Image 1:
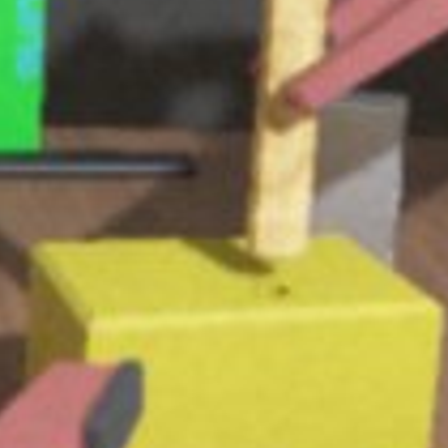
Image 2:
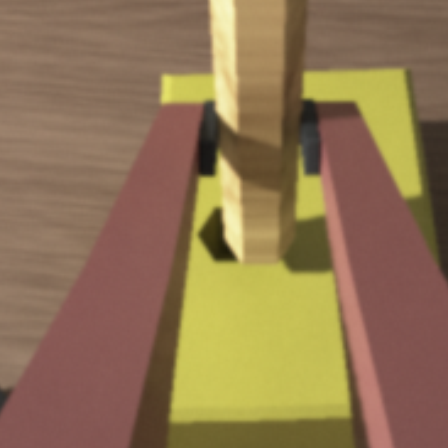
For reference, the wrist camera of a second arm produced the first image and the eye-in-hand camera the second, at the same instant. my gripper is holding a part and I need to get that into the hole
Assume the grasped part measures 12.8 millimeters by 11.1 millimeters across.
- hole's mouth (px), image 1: (259, 289)
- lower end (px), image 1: (274, 252)
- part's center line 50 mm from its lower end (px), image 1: (293, 25)
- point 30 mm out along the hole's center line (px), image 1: (270, 153)
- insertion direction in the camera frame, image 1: [-0.10, 0.96, 0.25]
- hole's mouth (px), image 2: (232, 234)
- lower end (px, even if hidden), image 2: (260, 240)
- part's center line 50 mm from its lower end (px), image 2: (259, 77)
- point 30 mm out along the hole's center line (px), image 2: (228, 150)
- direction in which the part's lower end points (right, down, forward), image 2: [0.02, 0.66, 0.75]
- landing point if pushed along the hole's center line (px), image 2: (260, 255)
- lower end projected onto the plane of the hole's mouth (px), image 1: (272, 280)
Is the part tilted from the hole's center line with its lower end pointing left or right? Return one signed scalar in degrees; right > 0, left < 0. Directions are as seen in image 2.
0
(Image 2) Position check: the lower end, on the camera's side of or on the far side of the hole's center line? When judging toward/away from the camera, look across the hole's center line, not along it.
camera's side
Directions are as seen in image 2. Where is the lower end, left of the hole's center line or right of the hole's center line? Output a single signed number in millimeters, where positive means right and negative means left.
5
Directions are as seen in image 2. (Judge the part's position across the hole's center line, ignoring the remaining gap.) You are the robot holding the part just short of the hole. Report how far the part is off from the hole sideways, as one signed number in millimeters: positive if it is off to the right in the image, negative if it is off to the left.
+5 mm
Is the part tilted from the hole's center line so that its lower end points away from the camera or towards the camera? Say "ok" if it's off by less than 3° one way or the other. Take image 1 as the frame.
ok
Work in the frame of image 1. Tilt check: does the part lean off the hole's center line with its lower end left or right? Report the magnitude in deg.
0°
